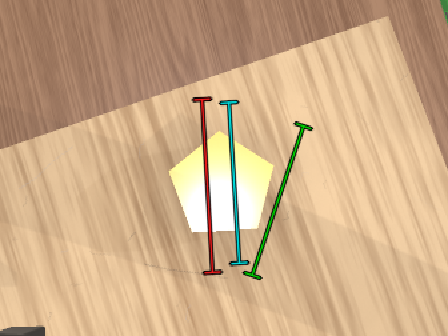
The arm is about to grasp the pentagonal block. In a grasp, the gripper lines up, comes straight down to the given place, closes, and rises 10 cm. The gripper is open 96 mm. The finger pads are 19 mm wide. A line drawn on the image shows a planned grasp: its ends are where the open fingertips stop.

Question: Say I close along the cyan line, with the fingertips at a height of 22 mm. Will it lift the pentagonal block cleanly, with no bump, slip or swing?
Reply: Yes.
